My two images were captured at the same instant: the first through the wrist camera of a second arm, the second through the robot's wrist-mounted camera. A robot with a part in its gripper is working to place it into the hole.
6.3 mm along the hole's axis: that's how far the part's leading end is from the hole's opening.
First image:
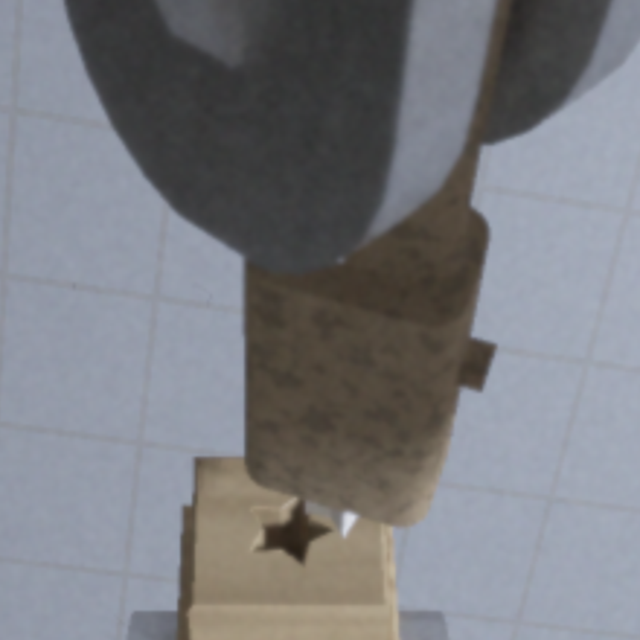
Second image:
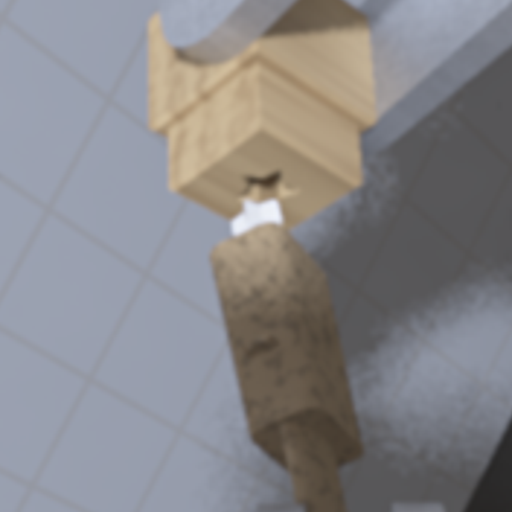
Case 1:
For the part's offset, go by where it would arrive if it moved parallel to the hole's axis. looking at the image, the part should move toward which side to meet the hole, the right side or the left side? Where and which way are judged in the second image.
the right side
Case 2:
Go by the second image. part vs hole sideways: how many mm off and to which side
1 mm, left
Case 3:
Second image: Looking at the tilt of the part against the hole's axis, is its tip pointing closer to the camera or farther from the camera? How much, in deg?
farther, 7.1°
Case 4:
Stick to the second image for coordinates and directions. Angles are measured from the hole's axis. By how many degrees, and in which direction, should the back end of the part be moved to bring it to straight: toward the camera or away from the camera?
7.1°, away from the camera
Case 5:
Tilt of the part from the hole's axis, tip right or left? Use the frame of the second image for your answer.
left
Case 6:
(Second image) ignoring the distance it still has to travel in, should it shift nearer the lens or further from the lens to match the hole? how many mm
further from the lens, 4 mm
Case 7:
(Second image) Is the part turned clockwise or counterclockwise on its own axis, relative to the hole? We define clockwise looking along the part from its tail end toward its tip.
clockwise
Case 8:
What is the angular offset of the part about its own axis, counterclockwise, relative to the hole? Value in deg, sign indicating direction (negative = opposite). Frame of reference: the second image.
-18.8
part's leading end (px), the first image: [342, 503]
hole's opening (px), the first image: [288, 528]
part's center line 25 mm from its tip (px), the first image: [363, 279]
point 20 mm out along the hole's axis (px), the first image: [292, 335]
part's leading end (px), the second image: [257, 215]
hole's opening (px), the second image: [266, 189]
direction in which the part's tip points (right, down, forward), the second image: [-0.21, -0.85, 0.48]
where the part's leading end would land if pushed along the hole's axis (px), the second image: [255, 163]
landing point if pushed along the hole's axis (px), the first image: [338, 555]
